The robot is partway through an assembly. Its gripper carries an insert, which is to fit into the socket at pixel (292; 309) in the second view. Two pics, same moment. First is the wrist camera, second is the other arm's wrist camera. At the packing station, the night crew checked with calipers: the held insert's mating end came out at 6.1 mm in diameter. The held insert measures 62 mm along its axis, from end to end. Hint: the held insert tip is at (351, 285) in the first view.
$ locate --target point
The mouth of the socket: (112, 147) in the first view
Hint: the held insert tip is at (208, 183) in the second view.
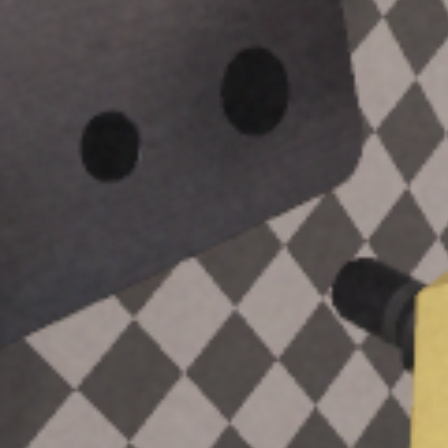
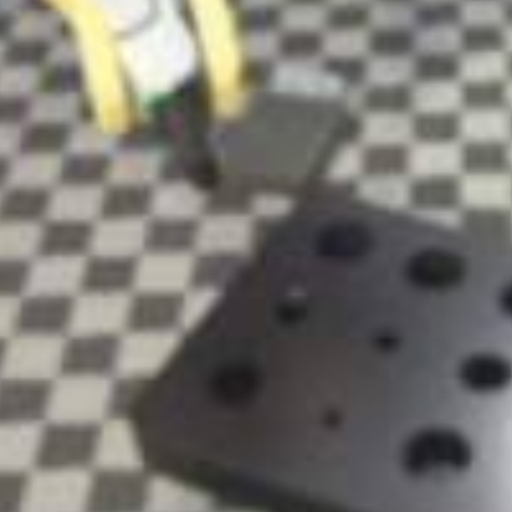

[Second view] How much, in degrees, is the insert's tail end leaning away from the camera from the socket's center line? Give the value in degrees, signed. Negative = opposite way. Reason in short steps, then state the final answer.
If it were straight, the insert would be seen about 50° from end-on
It's seen about 59° from end-on
Its tail end leans 59 - 50 = 9° farther from the camera, so its tip points closer to the camera
So: 9

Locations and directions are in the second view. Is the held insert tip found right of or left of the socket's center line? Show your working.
Tip at (208, 183), socket at (292, 309)
Gap along the axis ≈ 27.6 mm
Pushed straight in, it lands at (234, 301)
Its miss has a component of 55.1 px left
Scale that way ≈ 5.83 px/mm
Offset = 55.1 / 5.83 = 9.5 mm
So: left

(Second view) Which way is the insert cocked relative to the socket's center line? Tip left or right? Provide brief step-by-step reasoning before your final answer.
Tip at (208, 183)
30 mm back along its center line: (143, 22)
If it were straight, that would be at (175, 30)
The difference has a component of 30.2 px left
At about 6.91 px/mm, that's 30.2 / 6.91 = 4.4 mm
Its tail end leans asin(4.4 / 30) = 8° that way, so its tip points right
So: right

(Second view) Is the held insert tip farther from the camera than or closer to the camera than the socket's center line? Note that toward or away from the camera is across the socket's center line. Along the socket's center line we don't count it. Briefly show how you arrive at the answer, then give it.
The second view: tip at (208, 183), socket at (292, 309)
The first view: tip at (351, 285), socket at (112, 147)
Let g be the gap along the axis, d the offset away from the second view's camera, and s the offset to the right in the second view
s ≈ -9.5 mm
In the second view it looks 22.4 mm out along the axis: 0.7 g + 0.71 d + 0.02 s = 22.4
In the first view it looks 7.9 mm across the axis (down is positive): 0.92 d - 0.39 s = 7.9
Solving: g = 27.6 mm, d = 4.6 mm
So: farther
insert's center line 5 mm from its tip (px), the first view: (392, 306)
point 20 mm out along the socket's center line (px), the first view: (251, 174)
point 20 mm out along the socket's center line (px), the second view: (277, 225)
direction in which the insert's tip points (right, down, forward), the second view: [0.19, 0.77, 0.61]
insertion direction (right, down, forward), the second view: [0.02, 0.71, 0.70]
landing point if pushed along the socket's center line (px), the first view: (157, 236)

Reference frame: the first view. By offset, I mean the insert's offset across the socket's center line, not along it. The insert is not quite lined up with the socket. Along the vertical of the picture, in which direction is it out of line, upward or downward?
Downward

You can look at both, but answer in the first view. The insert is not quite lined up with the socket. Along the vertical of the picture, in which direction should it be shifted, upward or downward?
Upward
